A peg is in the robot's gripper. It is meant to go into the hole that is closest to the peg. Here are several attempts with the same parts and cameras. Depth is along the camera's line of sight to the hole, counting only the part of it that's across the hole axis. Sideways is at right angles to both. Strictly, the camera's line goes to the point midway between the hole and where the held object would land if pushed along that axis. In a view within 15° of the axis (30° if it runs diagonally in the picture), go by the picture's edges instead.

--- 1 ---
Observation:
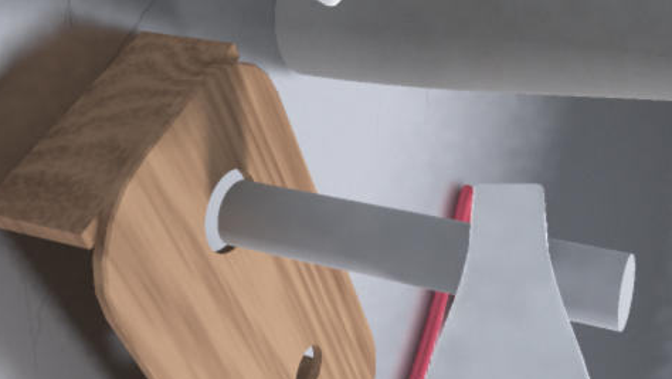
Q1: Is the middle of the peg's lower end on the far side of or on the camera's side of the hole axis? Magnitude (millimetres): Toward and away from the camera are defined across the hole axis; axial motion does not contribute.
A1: 0.0 mm

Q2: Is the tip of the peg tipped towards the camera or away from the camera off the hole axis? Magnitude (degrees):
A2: 0°

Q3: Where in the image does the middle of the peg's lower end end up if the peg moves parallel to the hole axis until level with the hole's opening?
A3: [231, 211]

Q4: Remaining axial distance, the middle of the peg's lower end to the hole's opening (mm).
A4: 1.1 mm

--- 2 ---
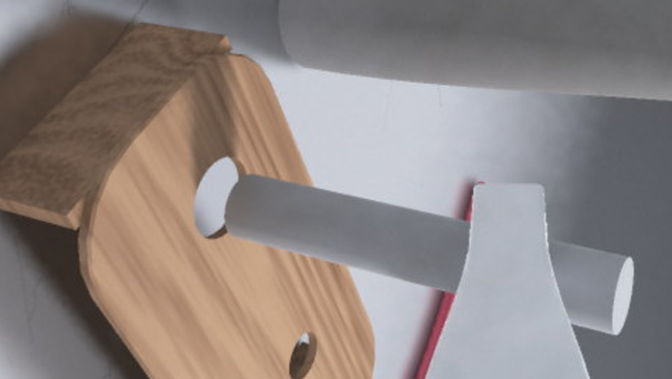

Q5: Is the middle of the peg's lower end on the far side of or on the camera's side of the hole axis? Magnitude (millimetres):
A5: 0.5 mm to the camera's side

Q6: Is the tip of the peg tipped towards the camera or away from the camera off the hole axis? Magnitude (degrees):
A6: 0°

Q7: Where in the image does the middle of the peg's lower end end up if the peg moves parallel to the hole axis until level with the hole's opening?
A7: [219, 199]

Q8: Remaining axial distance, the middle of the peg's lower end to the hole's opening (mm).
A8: 5.1 mm

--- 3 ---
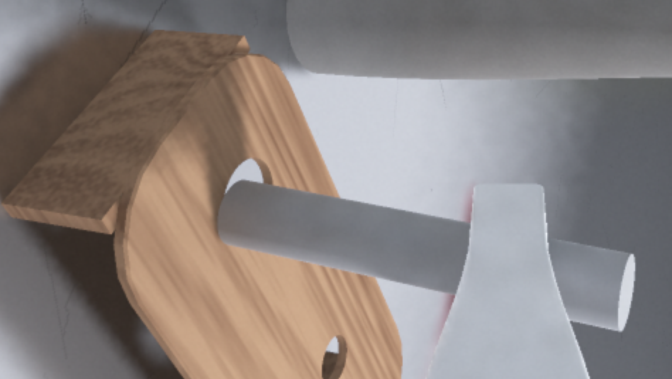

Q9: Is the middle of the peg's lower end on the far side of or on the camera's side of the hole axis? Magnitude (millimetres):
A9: 3.4 mm to the camera's side

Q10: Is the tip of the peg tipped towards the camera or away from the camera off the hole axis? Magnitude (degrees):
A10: 2° towards

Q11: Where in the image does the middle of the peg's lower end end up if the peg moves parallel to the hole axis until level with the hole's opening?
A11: [234, 211]

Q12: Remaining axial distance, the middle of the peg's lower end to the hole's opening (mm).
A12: 0.6 mm

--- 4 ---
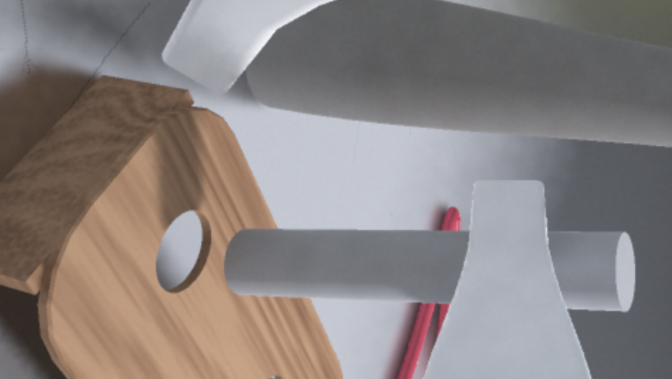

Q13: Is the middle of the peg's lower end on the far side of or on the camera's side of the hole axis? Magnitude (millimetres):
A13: 0.2 mm to the far side

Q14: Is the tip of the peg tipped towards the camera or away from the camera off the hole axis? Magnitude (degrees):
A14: 5° away

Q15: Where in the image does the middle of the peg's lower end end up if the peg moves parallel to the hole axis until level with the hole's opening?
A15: [187, 247]

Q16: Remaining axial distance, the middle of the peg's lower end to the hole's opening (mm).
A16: 11.4 mm

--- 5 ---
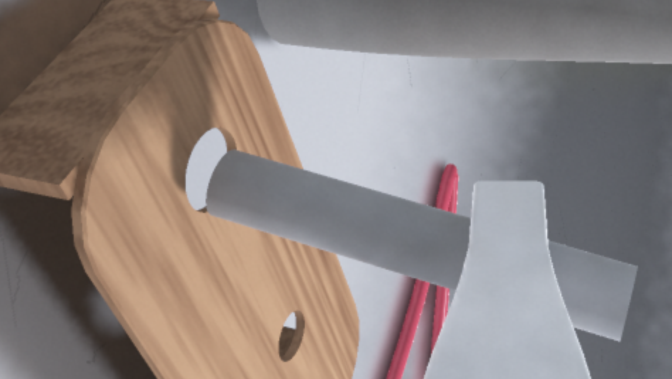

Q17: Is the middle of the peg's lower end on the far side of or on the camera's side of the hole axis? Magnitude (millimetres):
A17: 4.1 mm to the camera's side

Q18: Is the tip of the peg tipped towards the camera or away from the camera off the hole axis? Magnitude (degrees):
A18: 8° towards

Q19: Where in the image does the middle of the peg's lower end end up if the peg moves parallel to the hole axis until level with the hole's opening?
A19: [195, 177]

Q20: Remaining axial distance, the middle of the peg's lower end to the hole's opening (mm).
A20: 5.3 mm

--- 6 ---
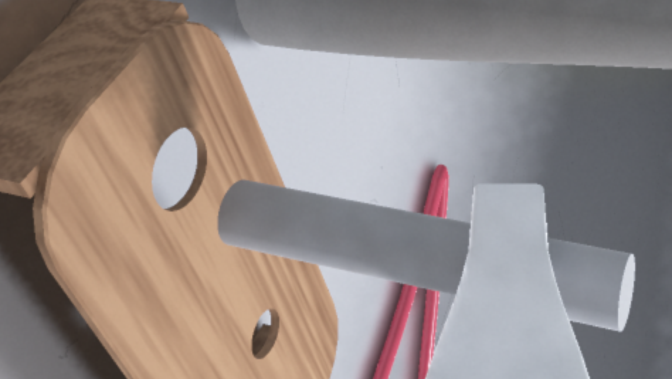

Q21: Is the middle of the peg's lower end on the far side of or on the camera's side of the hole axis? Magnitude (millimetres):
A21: 2.9 mm to the far side

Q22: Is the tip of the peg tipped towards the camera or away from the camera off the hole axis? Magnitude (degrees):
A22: 0°

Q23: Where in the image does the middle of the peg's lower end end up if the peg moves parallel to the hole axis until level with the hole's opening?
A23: [183, 201]

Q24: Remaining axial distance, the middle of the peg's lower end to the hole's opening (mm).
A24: 10.3 mm

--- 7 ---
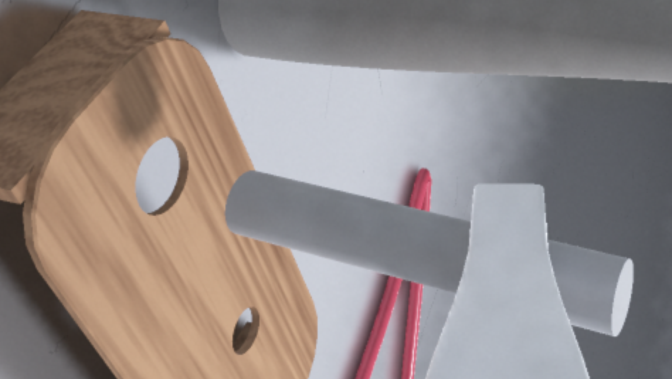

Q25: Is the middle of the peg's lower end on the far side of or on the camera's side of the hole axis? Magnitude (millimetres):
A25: 3.1 mm to the camera's side

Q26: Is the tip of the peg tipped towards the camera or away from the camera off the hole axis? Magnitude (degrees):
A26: 3° away

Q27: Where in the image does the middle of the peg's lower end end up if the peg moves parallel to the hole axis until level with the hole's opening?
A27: [148, 182]

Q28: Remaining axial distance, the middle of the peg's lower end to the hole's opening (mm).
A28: 19.2 mm

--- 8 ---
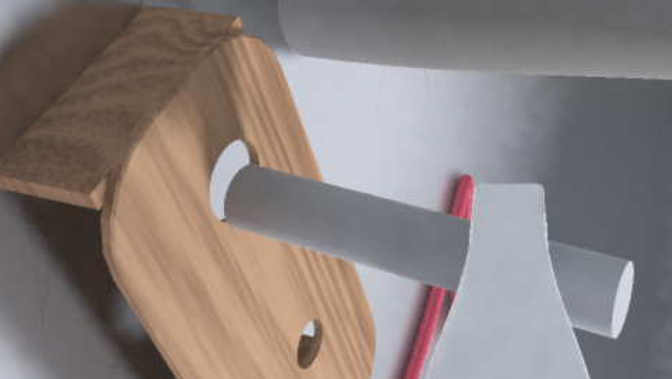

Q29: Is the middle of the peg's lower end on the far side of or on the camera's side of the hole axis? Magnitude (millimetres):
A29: 0.4 mm to the camera's side

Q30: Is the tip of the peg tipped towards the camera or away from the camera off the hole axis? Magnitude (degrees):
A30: 2° away

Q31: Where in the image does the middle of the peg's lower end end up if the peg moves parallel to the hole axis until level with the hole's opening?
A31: [231, 193]

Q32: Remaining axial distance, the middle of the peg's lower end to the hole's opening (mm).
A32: 2.6 mm
